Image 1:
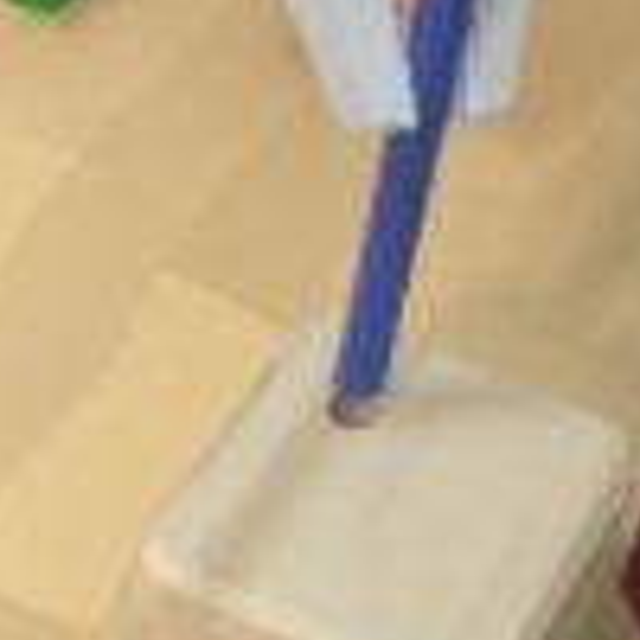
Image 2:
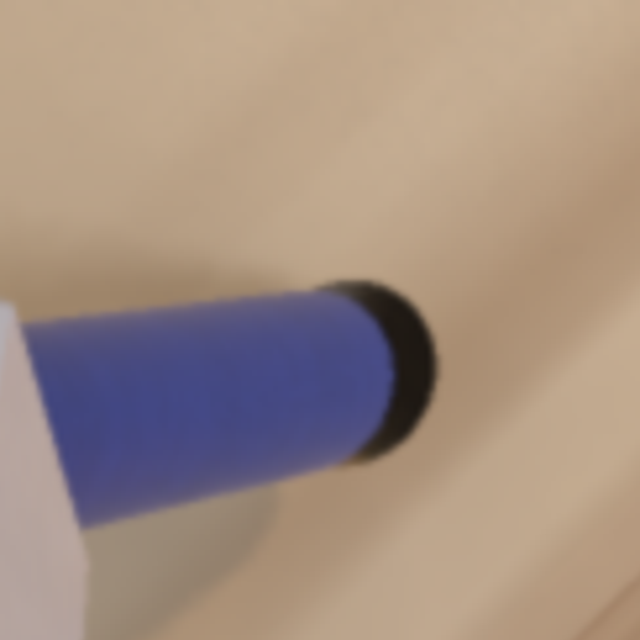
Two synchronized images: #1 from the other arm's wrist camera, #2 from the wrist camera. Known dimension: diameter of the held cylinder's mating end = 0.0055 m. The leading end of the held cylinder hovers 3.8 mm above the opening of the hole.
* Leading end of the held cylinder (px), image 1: (358, 383)
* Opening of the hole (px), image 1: (352, 409)
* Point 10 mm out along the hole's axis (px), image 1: (368, 340)
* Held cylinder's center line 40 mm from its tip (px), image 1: (427, 80)
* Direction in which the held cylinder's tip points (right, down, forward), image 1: [-0.05, 0.61, 0.79]
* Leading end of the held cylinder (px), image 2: (306, 381)
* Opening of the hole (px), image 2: (347, 372)
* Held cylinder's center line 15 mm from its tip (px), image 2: (118, 415)
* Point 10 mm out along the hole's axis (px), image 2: (233, 395)
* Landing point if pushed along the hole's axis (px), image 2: (348, 372)
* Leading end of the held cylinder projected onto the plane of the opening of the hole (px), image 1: (352, 409)
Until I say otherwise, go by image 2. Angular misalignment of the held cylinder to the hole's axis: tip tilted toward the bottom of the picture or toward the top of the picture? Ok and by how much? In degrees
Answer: Down, 0.3°
